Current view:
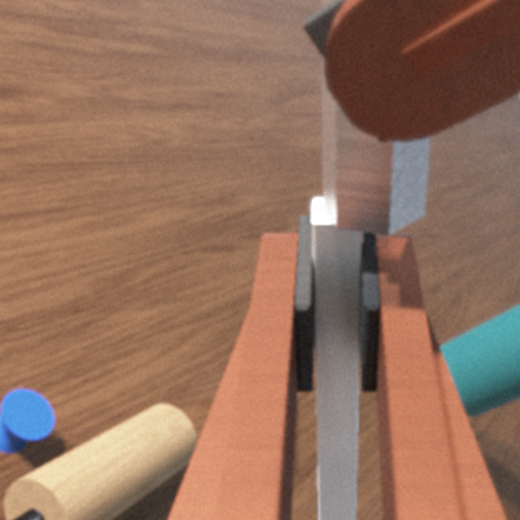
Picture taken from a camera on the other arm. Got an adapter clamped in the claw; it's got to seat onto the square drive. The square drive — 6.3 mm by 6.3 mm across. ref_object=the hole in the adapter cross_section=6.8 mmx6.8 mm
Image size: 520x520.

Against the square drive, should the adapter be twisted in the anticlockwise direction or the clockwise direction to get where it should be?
anticlockwise

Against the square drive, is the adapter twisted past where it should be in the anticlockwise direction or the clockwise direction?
clockwise

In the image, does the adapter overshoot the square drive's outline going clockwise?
Yes.

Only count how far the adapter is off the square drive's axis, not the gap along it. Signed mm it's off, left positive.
-5 mm

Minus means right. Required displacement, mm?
5 mm

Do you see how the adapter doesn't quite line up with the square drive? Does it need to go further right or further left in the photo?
It needs to go further left.

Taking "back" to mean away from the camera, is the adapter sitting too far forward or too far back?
too far forward

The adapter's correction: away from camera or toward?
Away from the camera.

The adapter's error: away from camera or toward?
Toward the camera.
